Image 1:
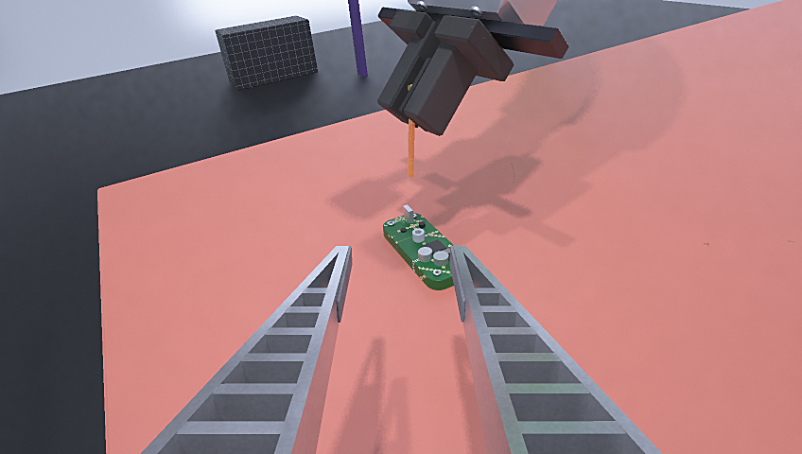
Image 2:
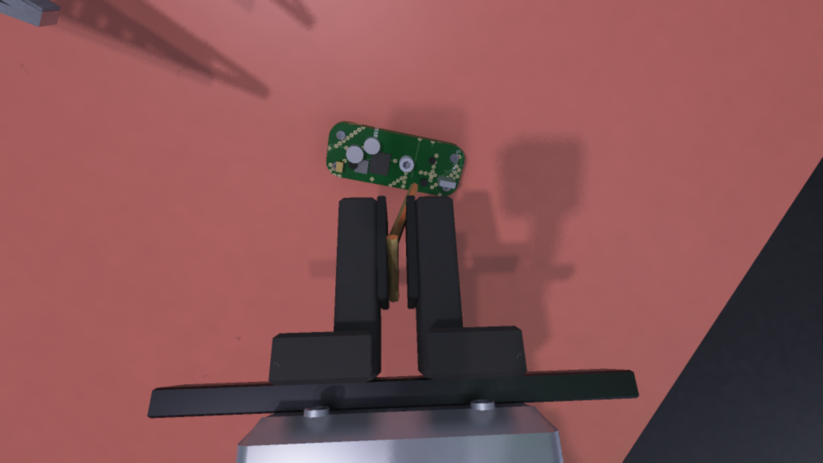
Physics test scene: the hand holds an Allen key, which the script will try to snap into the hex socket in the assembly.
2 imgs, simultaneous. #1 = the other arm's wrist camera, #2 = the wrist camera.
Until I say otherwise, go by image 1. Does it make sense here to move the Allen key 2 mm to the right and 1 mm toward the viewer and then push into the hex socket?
Not yet. Swing the Allen key's back end 5° to the left and 8° away from the viewer, pivoting on its tip. Roll it 12° clockwise, as seen from its back end. Then make that move, and slide it straight in.
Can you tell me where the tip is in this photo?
(410, 176)
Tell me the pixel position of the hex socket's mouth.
(418, 231)
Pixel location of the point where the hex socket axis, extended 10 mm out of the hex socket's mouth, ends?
(417, 216)
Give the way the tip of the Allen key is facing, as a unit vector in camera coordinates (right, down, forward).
[0.00, 0.74, 0.67]
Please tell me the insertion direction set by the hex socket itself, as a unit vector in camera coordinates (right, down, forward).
[0.08, 0.83, 0.55]
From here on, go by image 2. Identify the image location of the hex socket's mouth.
(406, 165)
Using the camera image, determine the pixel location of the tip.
(414, 186)
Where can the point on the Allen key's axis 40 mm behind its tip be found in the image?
(397, 230)
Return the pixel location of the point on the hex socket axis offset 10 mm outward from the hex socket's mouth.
(407, 171)
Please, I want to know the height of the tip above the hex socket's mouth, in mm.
34 mm
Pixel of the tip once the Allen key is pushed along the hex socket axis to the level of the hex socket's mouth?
(410, 163)
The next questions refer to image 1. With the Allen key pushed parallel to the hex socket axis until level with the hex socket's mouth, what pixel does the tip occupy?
(415, 231)
